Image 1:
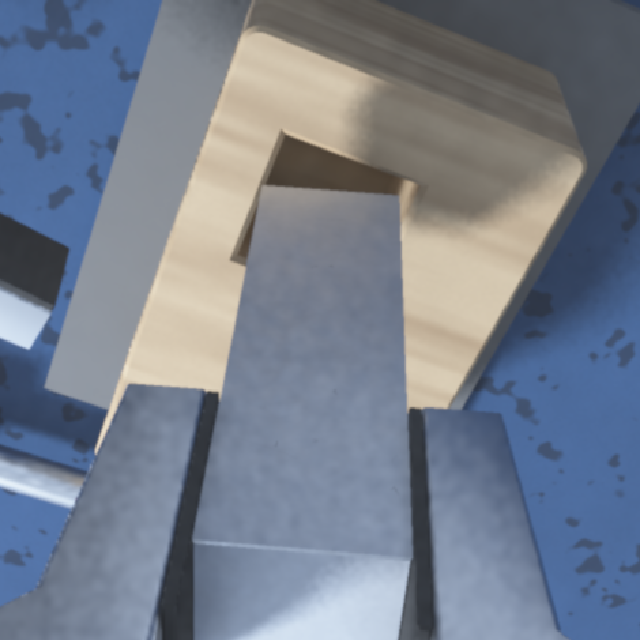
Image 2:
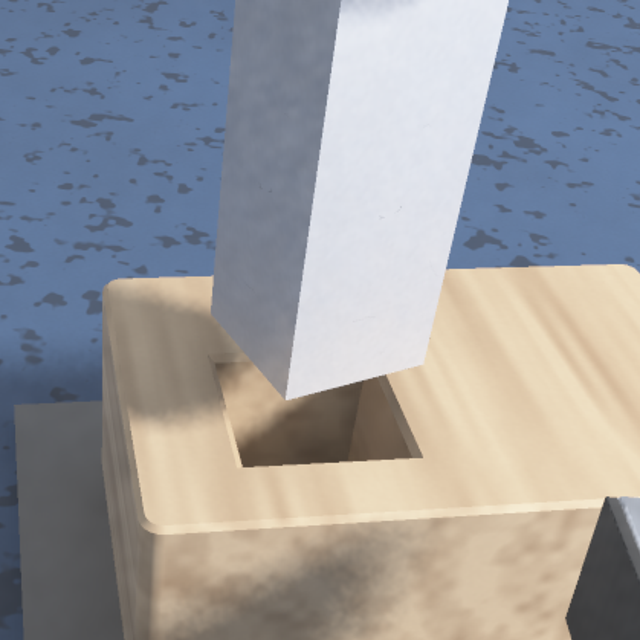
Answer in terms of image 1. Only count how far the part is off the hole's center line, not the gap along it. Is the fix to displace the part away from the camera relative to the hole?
Yes
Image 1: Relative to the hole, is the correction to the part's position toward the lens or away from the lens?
Away from the lens
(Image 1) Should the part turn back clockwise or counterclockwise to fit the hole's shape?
clockwise
